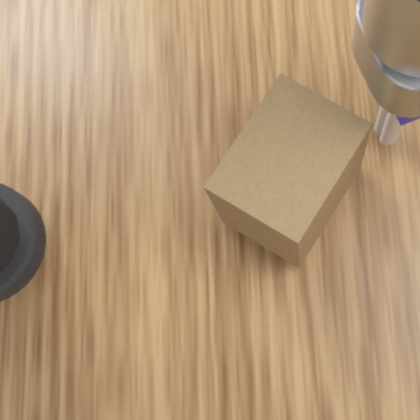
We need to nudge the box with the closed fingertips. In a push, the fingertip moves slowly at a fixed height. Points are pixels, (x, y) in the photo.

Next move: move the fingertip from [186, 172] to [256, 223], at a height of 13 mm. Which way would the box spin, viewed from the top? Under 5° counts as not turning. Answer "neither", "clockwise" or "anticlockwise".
anticlockwise
